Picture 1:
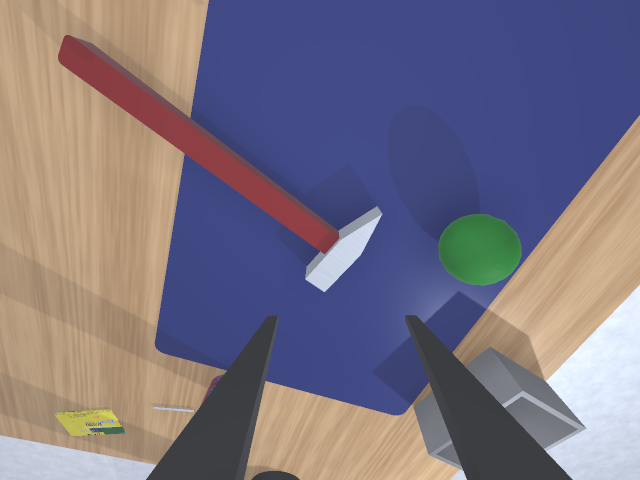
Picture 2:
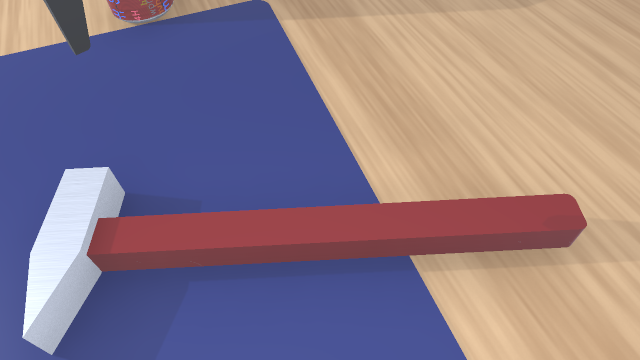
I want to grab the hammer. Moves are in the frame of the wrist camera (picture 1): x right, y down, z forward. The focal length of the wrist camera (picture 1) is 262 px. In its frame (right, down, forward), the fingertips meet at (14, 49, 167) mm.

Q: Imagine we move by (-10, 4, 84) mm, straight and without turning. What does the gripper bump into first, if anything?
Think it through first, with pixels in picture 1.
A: Path of the gripper's tip: (341, 317) to (323, 295)
Height above the table: 103 mm to 27 mm
Nothing is in the way.
Answer: Nothing

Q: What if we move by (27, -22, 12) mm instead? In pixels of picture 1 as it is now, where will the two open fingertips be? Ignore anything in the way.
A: (320, 279) and (438, 279)

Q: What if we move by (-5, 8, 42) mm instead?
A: (280, 311) and (381, 311)
